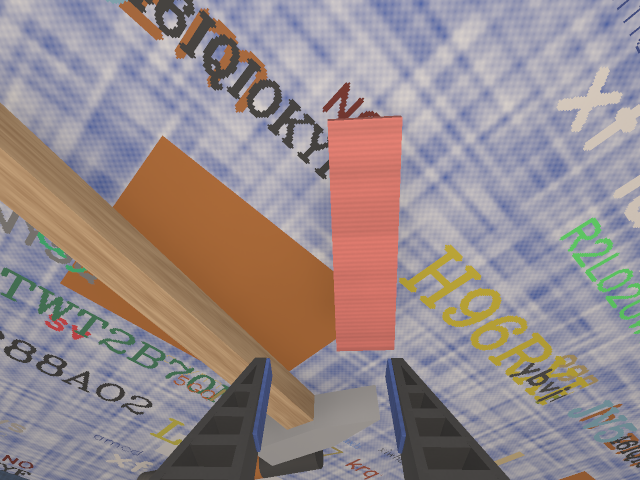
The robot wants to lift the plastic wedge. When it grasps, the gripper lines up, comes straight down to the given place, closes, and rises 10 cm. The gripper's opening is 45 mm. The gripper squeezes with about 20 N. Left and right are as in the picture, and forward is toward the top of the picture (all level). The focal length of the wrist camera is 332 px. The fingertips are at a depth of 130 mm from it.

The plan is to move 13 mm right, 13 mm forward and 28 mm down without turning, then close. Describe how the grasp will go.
It's held firmly, and lifts cleanly.
